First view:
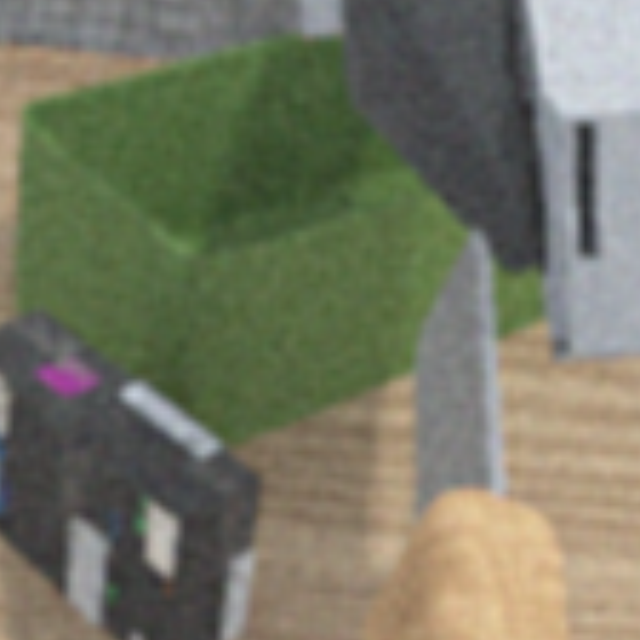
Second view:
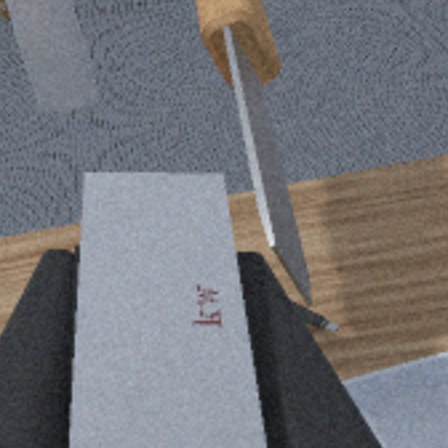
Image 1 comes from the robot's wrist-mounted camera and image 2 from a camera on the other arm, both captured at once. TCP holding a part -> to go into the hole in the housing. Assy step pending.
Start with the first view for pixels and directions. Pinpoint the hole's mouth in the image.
(586, 192)
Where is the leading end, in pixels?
(451, 278)
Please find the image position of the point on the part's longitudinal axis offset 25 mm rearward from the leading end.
(453, 362)
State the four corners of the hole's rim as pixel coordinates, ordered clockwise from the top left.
(573, 121), (596, 120), (599, 260), (577, 261)
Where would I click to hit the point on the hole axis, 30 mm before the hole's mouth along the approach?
(605, 289)
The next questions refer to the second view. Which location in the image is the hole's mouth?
(186, 228)
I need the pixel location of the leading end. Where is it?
(291, 276)
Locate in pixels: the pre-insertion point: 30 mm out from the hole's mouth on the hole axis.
(176, 125)
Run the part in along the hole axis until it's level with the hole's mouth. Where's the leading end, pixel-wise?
(292, 280)
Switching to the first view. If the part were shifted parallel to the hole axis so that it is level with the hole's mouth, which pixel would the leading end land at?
(451, 275)
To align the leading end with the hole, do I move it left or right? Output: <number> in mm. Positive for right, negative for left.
19
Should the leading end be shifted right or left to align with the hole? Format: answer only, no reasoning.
right
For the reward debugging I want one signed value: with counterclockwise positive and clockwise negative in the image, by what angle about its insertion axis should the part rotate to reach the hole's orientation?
29°
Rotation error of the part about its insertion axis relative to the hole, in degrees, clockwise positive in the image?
+29
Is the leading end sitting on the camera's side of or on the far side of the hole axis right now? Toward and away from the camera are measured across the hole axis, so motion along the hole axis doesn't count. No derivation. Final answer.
far side
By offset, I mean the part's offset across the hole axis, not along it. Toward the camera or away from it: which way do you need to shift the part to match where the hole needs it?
Toward
